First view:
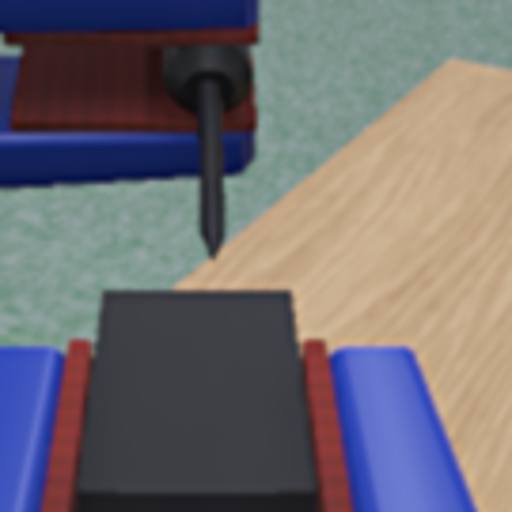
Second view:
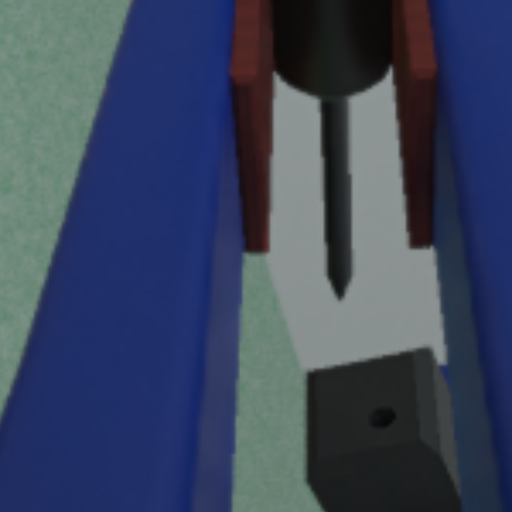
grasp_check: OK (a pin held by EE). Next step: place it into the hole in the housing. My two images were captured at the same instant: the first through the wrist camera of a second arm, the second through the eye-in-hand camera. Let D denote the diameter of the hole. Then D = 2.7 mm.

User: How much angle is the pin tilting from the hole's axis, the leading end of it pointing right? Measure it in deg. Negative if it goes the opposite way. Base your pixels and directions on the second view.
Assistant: -14

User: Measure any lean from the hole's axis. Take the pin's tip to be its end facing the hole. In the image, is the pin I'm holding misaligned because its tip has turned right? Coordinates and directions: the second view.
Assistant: No
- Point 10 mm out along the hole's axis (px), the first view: x=171, y=280

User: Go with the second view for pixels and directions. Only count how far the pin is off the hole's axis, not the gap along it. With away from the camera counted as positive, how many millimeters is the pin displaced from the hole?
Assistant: 3 mm

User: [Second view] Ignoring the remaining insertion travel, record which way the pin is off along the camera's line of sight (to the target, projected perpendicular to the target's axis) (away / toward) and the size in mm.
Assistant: Away, 3 mm
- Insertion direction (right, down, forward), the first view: [0.00, 0.32, -0.95]
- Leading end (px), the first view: x=213, y=259
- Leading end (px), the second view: x=340, y=300
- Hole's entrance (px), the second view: x=382, y=417

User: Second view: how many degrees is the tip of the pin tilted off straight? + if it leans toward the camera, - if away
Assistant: -5°
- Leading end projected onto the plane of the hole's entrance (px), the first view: x=215, y=336
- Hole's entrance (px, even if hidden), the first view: x=169, y=337
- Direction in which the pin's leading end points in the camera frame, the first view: [0.01, 0.56, -0.83]
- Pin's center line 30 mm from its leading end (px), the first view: x=208, y=68
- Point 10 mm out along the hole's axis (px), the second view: x=352, y=355
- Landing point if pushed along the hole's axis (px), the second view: x=381, y=389
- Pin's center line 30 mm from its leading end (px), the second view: x=332, y=40

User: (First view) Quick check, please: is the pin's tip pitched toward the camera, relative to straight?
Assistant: No

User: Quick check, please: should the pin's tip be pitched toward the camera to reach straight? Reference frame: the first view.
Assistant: Yes

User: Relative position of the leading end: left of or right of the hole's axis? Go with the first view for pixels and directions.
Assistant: Right

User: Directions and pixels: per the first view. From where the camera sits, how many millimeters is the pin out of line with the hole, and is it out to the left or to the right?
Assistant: 4 mm, to the right
